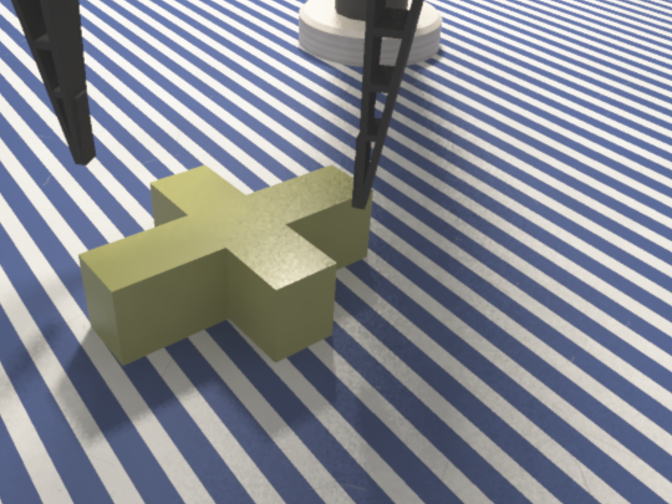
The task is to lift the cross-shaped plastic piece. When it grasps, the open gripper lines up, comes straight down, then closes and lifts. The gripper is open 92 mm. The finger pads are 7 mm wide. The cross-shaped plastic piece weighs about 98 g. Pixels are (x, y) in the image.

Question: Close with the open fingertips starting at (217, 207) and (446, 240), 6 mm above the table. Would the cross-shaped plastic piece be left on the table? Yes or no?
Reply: Yes
